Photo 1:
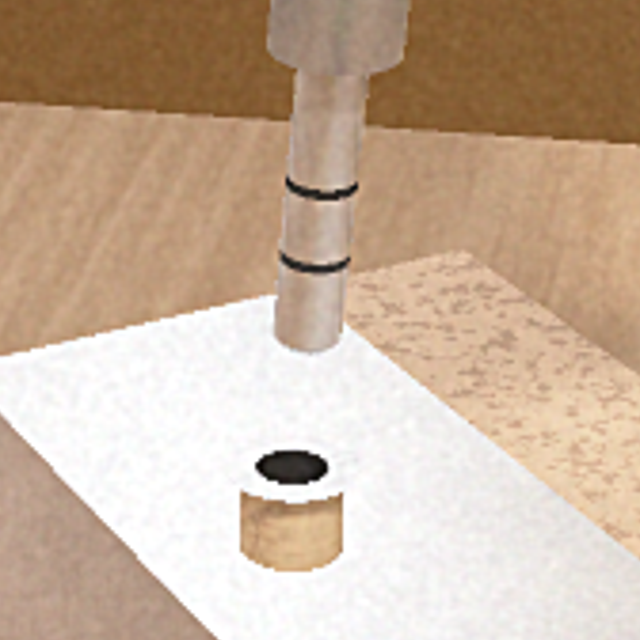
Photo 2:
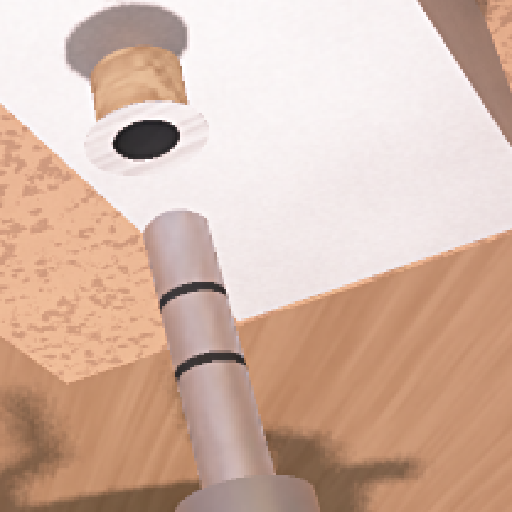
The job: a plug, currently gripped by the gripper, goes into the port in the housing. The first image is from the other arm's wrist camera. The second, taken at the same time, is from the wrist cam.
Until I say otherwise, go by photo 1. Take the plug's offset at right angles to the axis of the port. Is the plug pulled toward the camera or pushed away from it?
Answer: pushed

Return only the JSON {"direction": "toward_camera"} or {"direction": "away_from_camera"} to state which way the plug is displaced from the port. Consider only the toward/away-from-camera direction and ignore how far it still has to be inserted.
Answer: {"direction": "away_from_camera"}

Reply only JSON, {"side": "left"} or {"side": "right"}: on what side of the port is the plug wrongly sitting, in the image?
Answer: {"side": "right"}

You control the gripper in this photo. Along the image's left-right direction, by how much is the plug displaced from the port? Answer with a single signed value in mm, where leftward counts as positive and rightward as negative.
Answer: -1 mm

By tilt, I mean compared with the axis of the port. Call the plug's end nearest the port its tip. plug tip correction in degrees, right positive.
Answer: 3.7
